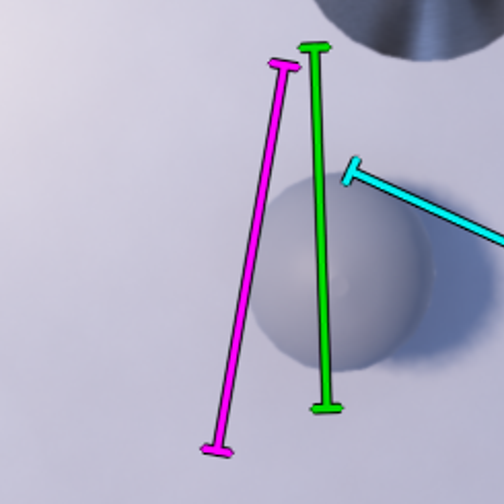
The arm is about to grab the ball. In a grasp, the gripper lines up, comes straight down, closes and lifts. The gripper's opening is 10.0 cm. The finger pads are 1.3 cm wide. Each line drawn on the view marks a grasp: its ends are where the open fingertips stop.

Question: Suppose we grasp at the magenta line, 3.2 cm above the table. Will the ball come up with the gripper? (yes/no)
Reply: no
